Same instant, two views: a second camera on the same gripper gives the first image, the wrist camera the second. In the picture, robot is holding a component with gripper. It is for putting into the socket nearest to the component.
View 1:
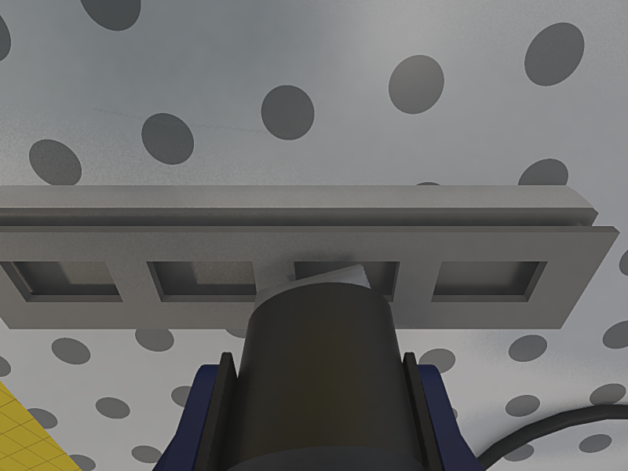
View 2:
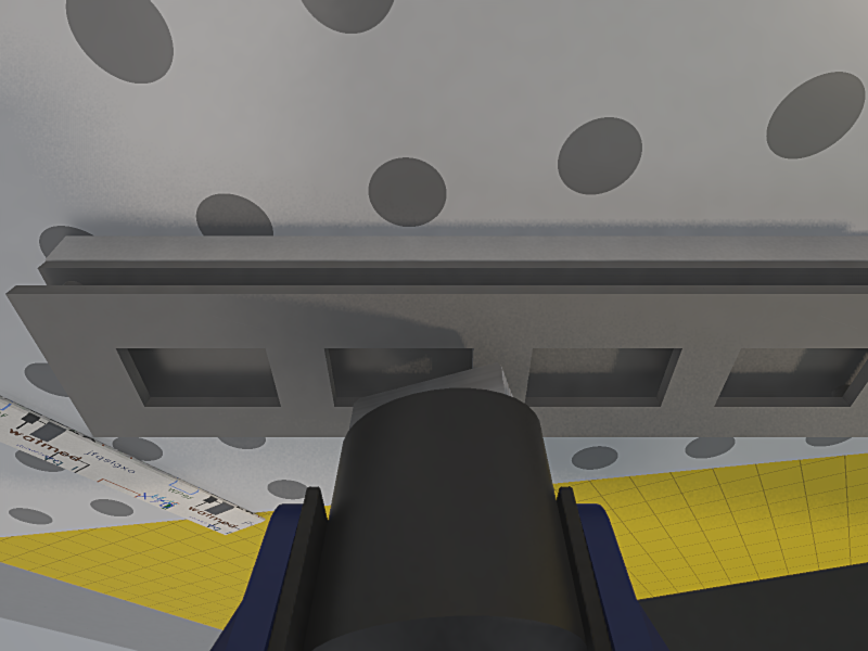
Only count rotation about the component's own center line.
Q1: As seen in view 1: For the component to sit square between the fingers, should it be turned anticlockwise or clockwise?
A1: Clockwise
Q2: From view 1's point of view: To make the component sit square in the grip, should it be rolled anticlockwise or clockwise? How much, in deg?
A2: 19.6° clockwise
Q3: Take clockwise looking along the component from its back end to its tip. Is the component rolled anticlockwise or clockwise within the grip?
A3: Anticlockwise
